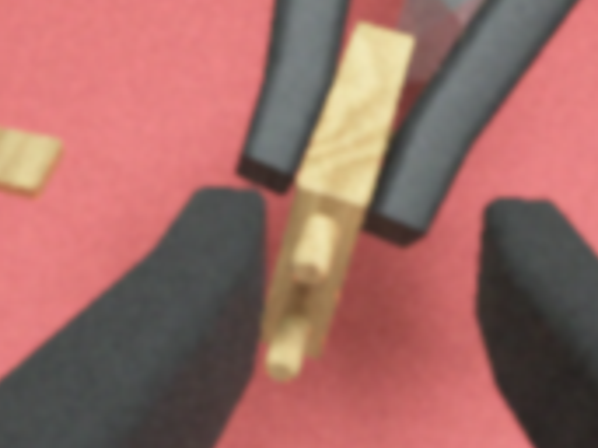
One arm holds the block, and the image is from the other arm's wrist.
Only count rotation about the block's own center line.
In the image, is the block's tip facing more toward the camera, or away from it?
toward
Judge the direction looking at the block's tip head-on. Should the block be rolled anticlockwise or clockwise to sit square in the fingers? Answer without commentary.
clockwise
